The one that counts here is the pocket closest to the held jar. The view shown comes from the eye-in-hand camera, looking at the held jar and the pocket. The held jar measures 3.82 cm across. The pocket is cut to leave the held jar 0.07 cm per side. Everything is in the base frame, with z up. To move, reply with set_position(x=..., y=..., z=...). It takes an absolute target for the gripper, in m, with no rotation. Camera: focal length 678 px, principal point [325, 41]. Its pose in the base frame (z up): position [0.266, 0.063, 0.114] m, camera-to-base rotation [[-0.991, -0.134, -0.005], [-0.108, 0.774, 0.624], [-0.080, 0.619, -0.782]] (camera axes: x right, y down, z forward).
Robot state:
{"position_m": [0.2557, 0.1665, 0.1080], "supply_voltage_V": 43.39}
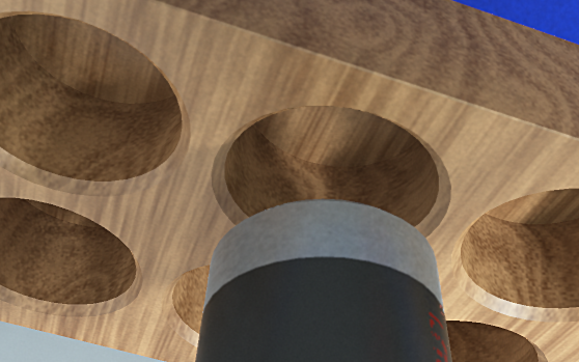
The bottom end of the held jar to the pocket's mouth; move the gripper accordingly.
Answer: set_position(x=0.2560, y=0.1626, z=0.0958)
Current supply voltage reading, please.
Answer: 43.39 V
